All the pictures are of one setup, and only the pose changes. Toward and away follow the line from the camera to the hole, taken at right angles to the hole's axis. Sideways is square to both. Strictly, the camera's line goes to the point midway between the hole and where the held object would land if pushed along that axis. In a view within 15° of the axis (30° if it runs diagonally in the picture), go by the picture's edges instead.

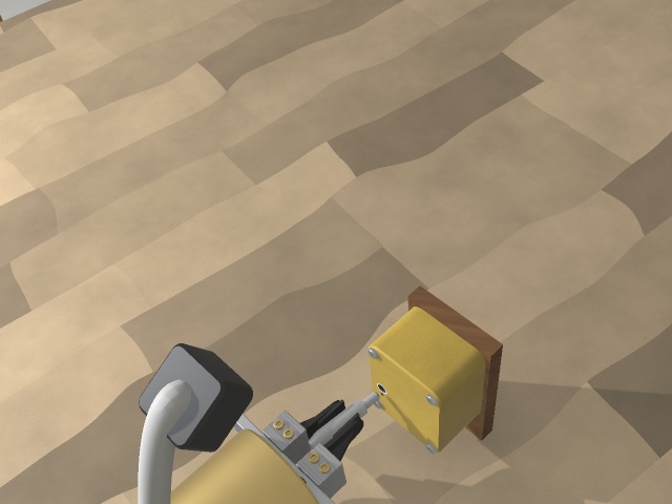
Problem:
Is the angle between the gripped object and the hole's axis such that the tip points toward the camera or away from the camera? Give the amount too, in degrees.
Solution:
toward, 4 degrees
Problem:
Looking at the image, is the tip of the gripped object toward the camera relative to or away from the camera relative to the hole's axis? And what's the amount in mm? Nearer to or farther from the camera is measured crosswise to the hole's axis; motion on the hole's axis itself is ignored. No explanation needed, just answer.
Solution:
away, 2 mm

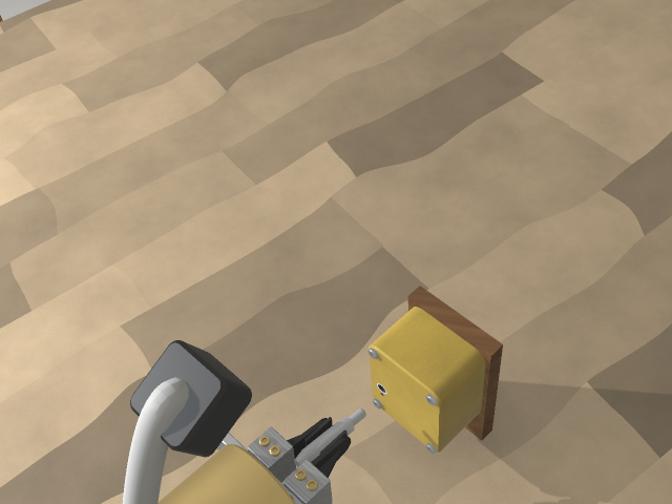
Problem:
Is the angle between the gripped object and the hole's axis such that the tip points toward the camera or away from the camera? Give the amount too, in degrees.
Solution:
away, 5 degrees
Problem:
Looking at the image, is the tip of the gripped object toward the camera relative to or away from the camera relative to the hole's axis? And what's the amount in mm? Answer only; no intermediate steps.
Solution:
toward, 5 mm

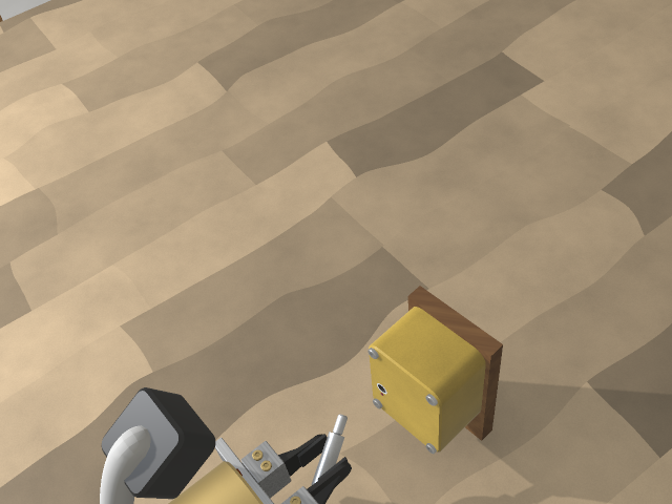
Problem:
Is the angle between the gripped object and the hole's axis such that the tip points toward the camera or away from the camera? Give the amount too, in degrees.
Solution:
toward, 17 degrees
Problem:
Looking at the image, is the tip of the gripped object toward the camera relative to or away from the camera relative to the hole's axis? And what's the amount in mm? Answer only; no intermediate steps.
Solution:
away, 1 mm

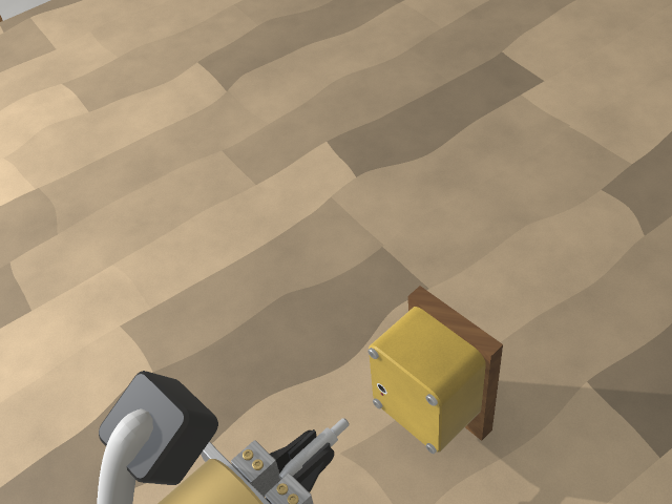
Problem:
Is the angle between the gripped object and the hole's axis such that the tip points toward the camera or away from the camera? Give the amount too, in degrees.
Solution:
0 degrees
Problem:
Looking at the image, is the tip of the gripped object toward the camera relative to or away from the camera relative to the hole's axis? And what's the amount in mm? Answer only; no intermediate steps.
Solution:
0 mm

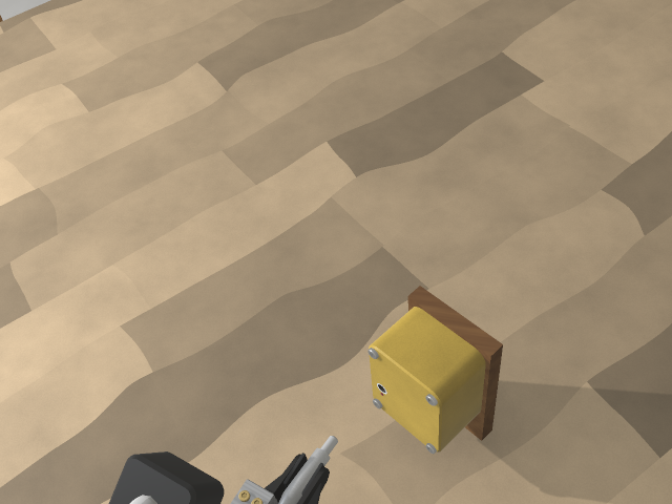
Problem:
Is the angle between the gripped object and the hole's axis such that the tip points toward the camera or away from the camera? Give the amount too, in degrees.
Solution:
away, 5 degrees
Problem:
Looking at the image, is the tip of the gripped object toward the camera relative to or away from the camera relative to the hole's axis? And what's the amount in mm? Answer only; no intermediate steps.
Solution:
toward, 1 mm

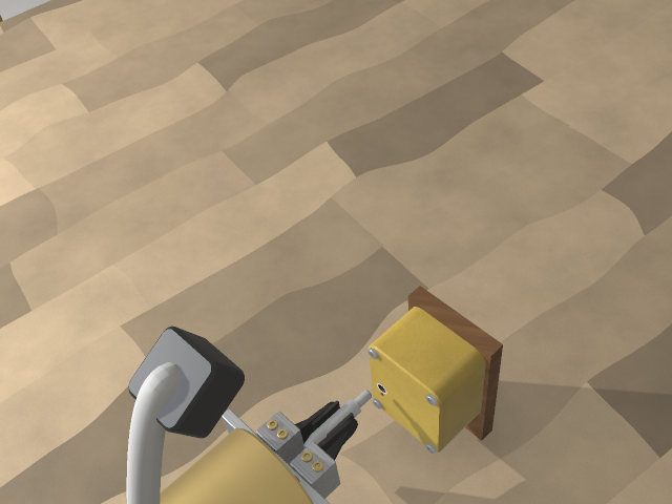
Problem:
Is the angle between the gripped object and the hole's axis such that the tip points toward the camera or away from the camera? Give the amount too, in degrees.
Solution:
0 degrees
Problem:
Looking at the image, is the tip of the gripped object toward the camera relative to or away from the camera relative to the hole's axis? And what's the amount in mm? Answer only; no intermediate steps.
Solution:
toward, 3 mm

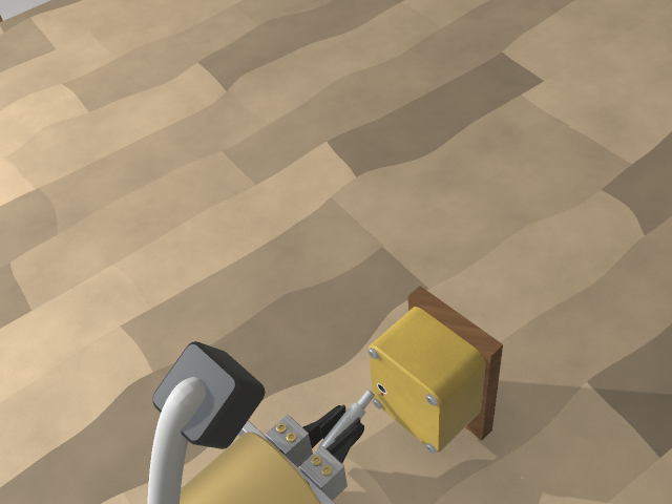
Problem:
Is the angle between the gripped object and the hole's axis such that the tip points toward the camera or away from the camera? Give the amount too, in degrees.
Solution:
toward, 10 degrees
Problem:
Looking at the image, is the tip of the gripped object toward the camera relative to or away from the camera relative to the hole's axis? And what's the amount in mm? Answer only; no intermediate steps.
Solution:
away, 10 mm

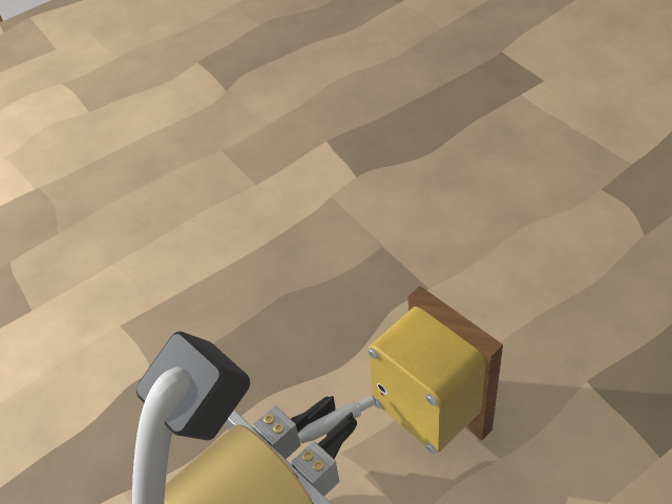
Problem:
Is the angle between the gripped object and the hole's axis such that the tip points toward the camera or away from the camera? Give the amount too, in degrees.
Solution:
toward, 7 degrees
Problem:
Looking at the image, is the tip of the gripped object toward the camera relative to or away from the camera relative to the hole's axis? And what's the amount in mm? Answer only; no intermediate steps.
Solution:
away, 4 mm
